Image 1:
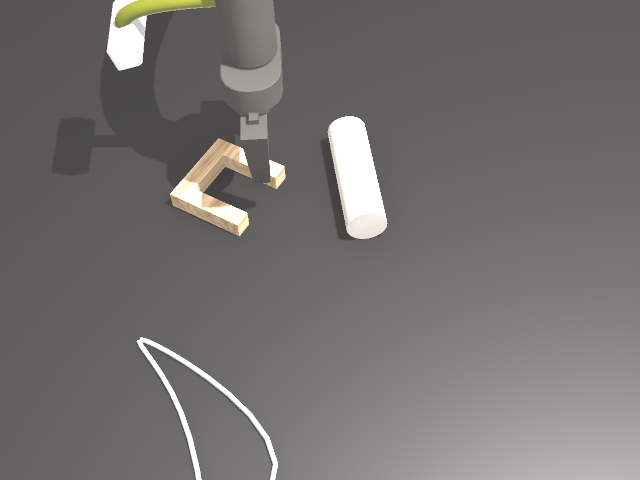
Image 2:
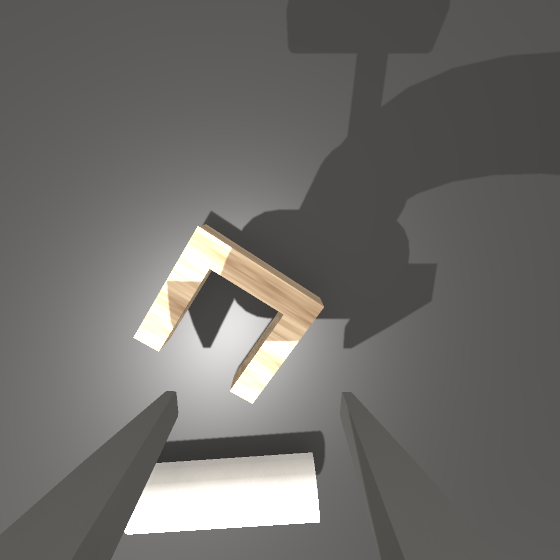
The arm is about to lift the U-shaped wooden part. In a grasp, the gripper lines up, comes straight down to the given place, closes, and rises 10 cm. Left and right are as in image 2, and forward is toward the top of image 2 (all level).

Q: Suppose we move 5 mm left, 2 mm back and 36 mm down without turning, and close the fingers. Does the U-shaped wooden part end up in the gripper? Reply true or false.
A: true

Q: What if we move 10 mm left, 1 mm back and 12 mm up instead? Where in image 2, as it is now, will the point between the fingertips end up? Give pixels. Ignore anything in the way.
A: (238, 421)
